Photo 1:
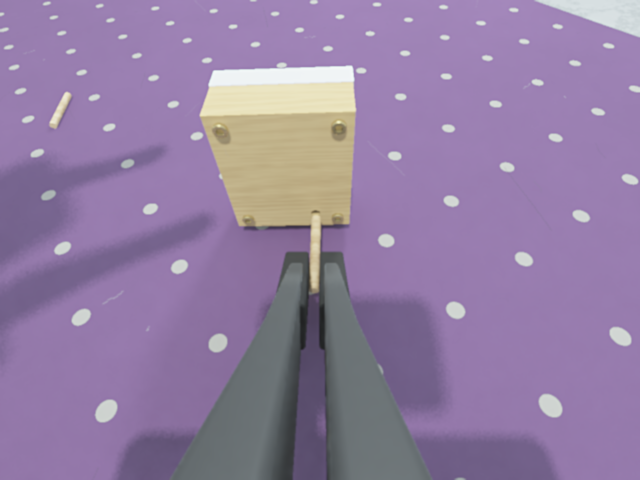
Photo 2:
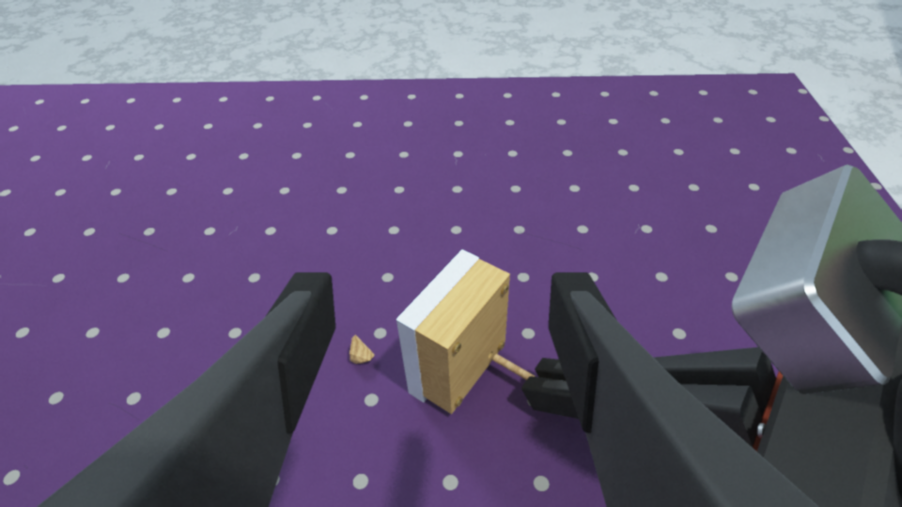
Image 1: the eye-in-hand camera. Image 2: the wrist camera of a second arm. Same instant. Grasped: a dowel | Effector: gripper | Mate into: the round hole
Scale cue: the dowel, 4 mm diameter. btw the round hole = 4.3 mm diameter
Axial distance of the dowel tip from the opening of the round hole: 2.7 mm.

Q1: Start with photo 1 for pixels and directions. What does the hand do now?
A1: It's lined up and straight, so slide it straight in.
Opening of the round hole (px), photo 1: (315, 213)
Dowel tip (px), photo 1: (316, 218)
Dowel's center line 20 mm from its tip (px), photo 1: (315, 255)
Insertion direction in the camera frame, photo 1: [0.00, -0.81, 0.59]
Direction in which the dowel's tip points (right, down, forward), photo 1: [0.02, -0.80, 0.60]
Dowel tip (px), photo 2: (495, 357)
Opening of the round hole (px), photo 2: (490, 354)
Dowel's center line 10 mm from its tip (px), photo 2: (510, 366)
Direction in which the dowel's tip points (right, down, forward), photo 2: [-0.81, -0.41, 0.43]
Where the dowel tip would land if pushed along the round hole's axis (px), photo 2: (490, 354)
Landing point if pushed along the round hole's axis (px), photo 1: (316, 213)

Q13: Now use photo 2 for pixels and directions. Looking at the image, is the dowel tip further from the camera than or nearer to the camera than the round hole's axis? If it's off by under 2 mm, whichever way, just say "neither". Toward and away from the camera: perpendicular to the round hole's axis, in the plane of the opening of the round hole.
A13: neither

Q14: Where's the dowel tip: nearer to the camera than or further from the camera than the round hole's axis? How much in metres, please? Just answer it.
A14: 0.0005 m further
